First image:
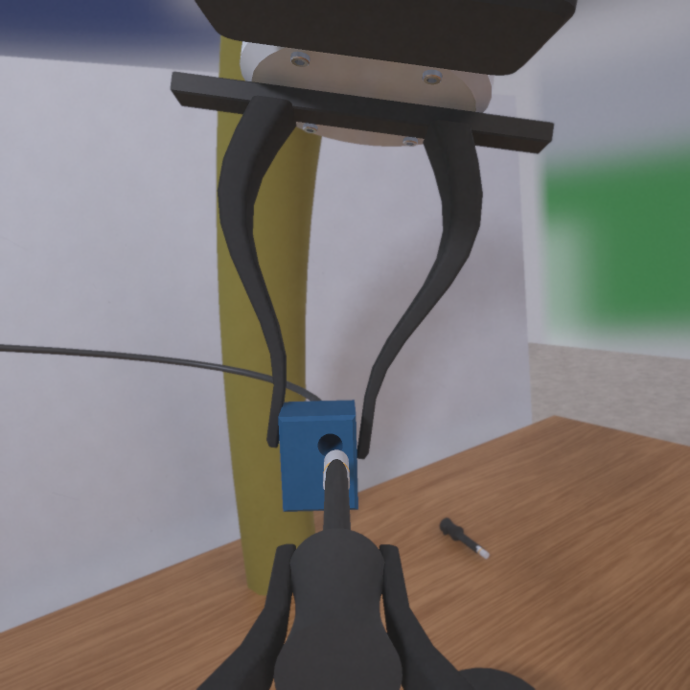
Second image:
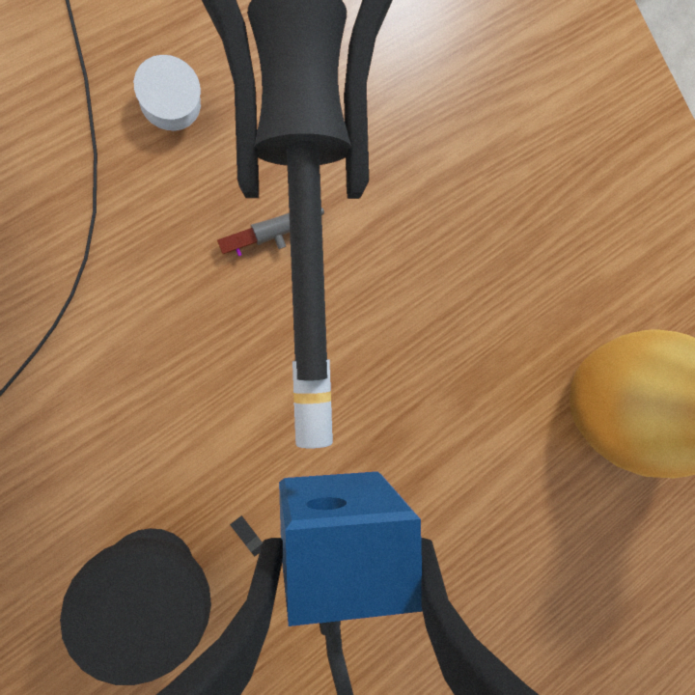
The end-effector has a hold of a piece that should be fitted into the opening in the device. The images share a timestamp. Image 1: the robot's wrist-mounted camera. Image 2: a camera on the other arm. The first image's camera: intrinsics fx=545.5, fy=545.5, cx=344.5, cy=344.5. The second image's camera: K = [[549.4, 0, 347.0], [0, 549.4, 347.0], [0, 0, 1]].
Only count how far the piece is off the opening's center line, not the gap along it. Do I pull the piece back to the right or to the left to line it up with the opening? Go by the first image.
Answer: left
